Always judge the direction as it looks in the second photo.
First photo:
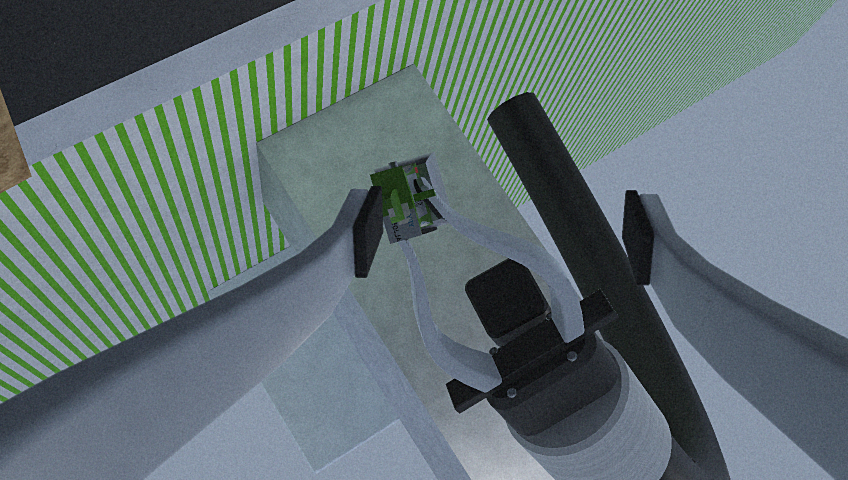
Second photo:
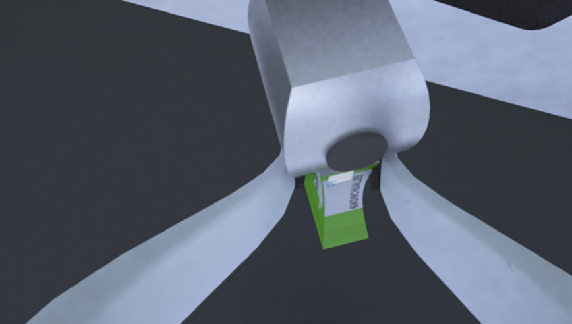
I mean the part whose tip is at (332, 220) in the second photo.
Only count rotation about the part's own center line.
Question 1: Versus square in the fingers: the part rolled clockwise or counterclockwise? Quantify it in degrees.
17.2 degrees counterclockwise
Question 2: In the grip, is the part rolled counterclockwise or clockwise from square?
Counterclockwise
